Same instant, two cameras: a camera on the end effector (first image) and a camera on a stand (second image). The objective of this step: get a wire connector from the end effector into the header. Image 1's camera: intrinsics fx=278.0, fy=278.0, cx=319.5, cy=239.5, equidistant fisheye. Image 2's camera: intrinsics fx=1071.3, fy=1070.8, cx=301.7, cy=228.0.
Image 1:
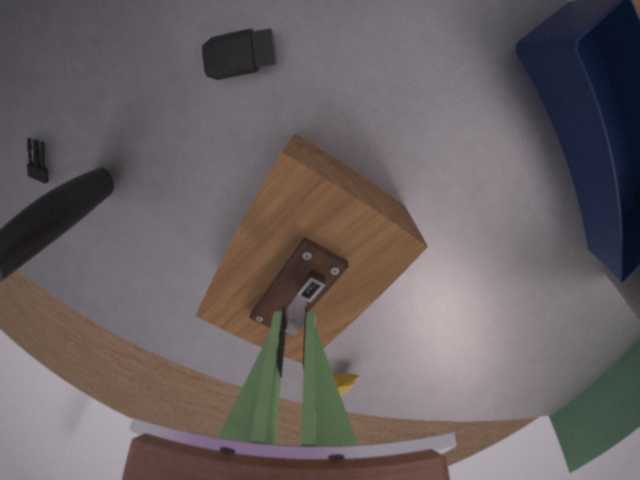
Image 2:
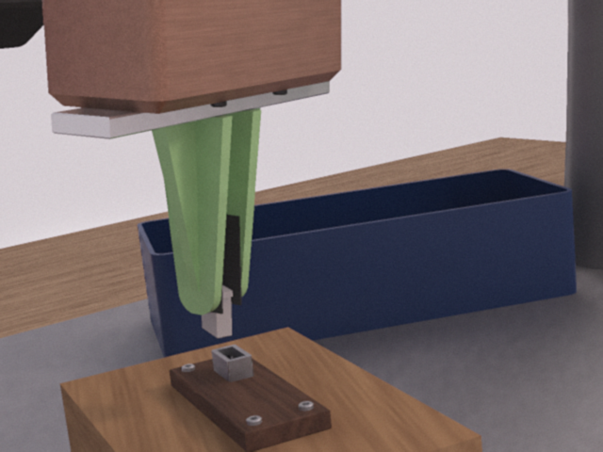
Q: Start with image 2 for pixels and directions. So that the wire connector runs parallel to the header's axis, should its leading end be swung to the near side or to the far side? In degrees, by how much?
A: 2 degrees to the near side

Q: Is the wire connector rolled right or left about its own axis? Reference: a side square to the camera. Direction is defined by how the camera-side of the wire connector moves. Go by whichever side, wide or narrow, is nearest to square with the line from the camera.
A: Right

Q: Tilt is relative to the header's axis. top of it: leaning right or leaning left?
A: right

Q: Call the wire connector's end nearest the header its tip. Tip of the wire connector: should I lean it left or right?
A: Right.

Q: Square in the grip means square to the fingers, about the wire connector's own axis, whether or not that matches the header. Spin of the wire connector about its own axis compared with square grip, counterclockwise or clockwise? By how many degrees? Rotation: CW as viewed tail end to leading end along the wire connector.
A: 29 degrees clockwise

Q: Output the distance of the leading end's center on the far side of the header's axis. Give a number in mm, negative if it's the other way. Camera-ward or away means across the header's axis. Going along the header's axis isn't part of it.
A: -5
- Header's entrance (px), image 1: (310, 290)
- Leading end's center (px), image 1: (296, 302)
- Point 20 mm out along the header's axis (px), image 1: (308, 317)
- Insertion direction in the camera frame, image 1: [0.03, -0.51, 0.86]
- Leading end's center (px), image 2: (216, 332)
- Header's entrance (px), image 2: (231, 352)
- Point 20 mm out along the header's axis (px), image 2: (224, 297)
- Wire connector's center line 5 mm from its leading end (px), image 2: (216, 318)
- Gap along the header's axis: 10 mm
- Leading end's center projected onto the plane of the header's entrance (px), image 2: (220, 359)
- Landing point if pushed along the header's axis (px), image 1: (298, 290)

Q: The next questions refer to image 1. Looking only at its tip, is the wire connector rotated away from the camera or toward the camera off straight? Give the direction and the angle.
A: Toward the camera, 5°

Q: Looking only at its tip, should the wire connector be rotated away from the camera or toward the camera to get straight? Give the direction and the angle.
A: Away from the camera, 5°
